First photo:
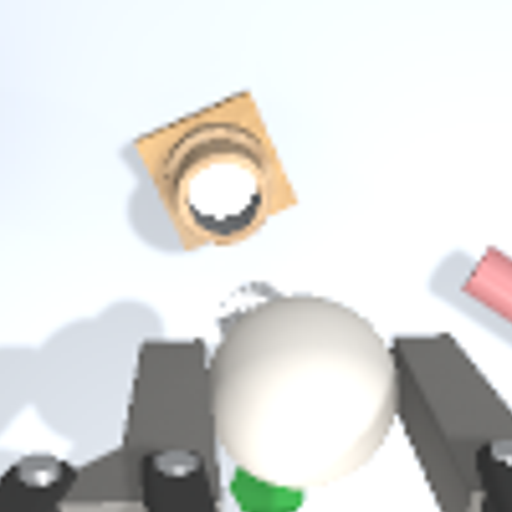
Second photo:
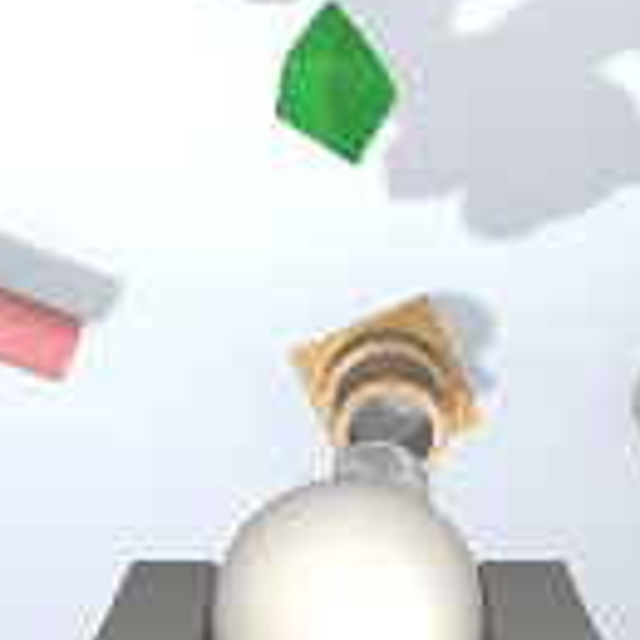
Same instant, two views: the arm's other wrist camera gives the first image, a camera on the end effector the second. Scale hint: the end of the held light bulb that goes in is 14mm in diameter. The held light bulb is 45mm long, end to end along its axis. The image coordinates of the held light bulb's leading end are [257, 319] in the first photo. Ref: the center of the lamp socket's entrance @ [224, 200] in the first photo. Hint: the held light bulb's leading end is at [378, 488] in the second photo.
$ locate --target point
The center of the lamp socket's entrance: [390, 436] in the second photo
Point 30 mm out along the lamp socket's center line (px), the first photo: [233, 242]
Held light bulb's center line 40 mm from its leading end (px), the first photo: [318, 418]
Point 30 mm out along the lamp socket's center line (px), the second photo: [398, 516]
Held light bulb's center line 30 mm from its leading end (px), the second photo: [348, 610]
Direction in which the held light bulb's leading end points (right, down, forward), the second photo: [0.13, -0.41, 0.90]
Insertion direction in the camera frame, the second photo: [0.00, -0.41, 0.91]
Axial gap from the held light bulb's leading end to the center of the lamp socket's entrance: 41.9 mm
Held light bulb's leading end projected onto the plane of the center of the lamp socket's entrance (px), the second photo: [371, 379]
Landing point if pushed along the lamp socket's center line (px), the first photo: [239, 247]
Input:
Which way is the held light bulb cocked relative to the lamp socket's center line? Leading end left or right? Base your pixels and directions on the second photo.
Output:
Right
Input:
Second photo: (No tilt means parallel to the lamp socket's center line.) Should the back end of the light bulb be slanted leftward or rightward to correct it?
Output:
It should be slanted rightward.
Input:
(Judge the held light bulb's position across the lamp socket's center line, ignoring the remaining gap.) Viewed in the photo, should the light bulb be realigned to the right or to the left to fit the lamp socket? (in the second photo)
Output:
Right
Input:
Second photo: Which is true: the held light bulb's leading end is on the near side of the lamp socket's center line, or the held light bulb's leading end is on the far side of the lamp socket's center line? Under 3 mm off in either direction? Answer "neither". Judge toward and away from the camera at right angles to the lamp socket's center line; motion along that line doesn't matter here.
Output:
Near side
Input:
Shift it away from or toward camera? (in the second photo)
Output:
Away
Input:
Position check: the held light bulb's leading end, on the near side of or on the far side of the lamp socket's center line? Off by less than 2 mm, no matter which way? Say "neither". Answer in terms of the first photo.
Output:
Far side
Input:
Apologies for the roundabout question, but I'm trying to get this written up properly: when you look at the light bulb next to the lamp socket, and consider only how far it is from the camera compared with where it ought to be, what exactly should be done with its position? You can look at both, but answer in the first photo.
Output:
Move it closer to the camera
